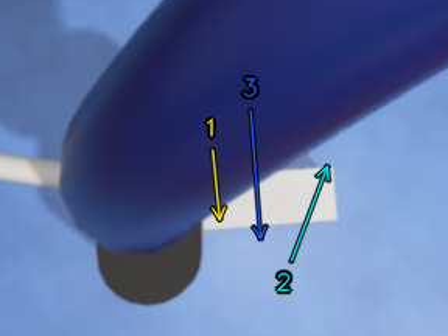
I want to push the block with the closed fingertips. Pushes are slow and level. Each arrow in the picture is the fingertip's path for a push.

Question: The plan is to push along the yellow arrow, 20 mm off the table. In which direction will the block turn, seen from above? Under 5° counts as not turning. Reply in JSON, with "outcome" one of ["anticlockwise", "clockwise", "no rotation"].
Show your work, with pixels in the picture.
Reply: The push goes from (212, 149) to (219, 219).
In the picture, it goes mostly down.
The center of mass is at (264, 200).
The push's line passes left of the center of mass.
Pushing down, left of the center of mass, turns it counterclockwise.
Answer: {"outcome": "anticlockwise"}
